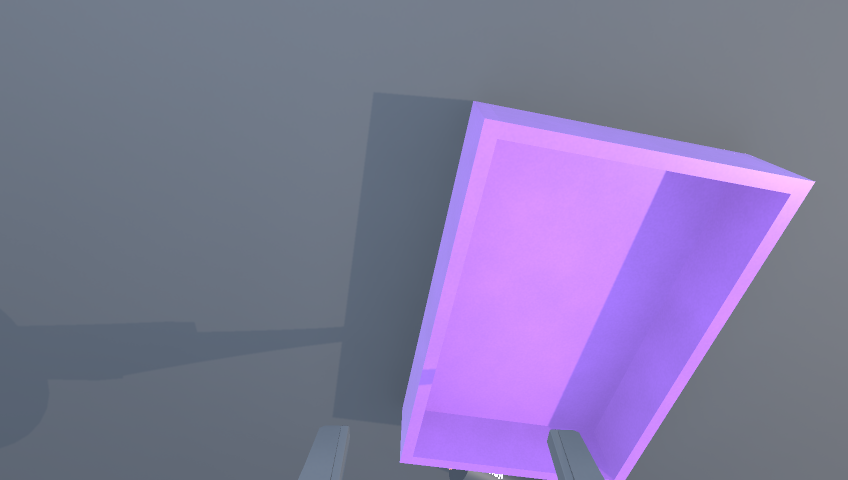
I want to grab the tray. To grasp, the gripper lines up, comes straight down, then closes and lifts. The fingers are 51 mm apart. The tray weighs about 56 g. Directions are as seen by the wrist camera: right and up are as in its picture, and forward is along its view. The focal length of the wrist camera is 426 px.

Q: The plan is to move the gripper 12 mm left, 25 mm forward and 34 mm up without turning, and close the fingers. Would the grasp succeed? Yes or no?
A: Yes

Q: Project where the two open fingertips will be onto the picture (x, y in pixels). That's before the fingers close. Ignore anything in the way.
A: (325, 285) and (486, 289)
